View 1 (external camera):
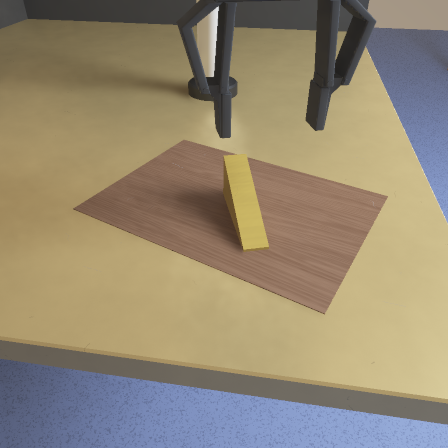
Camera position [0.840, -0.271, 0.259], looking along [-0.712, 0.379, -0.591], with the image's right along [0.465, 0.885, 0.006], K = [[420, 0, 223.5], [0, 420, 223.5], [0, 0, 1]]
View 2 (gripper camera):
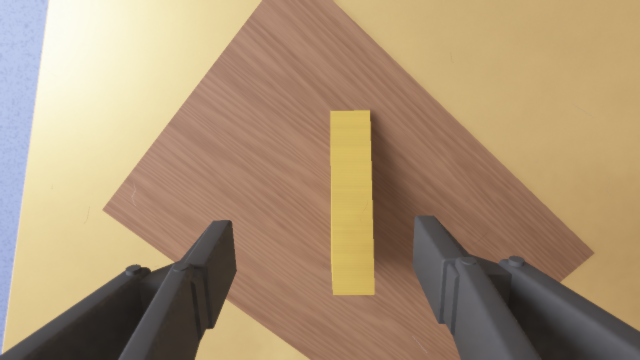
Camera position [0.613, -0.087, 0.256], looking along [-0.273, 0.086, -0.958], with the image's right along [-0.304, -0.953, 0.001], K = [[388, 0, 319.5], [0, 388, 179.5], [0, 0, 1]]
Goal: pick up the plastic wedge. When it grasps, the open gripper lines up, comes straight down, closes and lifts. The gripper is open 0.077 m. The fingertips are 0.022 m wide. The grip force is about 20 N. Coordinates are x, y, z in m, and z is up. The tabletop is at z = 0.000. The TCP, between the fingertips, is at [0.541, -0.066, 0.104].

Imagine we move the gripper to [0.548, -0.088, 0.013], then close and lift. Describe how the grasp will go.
It's held firmly, and lifts cleanly.

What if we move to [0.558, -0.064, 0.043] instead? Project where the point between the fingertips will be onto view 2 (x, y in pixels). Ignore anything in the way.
[309, 173]

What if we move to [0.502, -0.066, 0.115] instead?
[351, 335]

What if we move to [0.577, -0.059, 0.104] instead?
[280, 174]

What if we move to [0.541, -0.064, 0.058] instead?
[319, 208]

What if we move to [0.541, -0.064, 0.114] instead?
[320, 256]

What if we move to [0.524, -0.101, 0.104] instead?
[411, 257]

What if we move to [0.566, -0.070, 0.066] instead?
[316, 167]

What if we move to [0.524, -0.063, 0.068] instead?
[327, 243]
